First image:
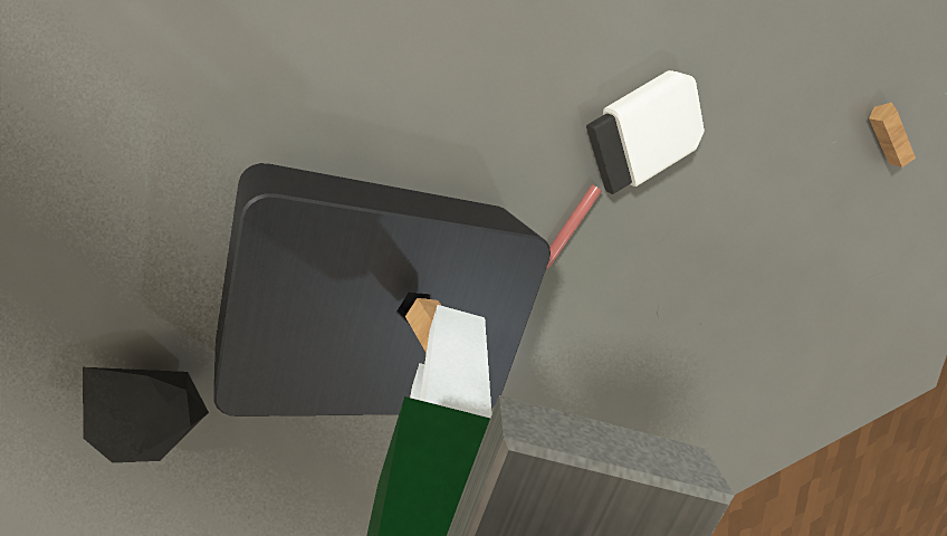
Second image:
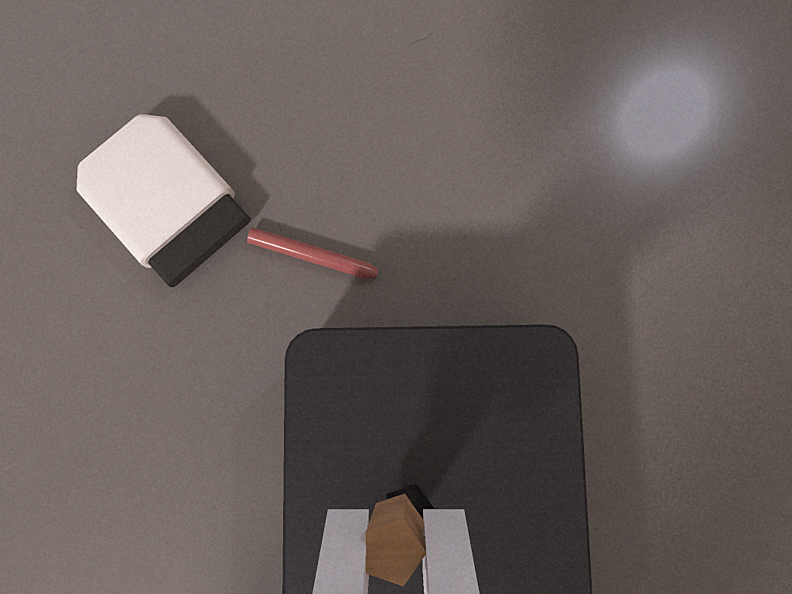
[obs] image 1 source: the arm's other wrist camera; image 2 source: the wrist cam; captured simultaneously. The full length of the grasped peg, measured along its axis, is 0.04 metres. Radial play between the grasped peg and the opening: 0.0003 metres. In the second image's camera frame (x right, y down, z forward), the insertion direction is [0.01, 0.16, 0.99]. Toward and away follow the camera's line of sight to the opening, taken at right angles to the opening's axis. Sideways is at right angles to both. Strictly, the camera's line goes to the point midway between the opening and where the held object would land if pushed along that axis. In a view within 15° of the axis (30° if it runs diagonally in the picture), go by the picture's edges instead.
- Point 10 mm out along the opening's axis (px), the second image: [409, 515]
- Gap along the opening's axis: 0.0091 m
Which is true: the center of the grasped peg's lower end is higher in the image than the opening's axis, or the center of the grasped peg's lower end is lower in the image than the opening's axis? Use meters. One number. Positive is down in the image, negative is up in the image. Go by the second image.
0.0009
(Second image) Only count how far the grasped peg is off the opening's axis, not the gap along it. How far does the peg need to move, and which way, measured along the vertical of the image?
0.9 mm toward the top
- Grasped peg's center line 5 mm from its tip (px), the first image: [428, 320]
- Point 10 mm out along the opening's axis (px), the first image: [424, 322]
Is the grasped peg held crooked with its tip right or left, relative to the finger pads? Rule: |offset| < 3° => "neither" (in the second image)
neither
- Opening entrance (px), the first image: [416, 308]
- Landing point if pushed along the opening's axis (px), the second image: [397, 513]
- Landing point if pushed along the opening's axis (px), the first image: [415, 300]
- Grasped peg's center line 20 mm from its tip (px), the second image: [395, 533]
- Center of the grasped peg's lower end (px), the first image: [423, 312]
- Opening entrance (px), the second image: [408, 509]
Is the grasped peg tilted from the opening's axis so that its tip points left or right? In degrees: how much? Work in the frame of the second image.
1° right
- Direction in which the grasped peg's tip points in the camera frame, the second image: [0.02, 0.16, 0.99]
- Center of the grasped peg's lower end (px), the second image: [396, 518]
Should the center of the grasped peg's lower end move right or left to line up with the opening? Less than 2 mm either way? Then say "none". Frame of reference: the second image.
Right
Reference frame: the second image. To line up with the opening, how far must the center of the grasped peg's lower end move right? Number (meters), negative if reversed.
0.0030
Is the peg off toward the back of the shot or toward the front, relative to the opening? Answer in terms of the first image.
Toward the front
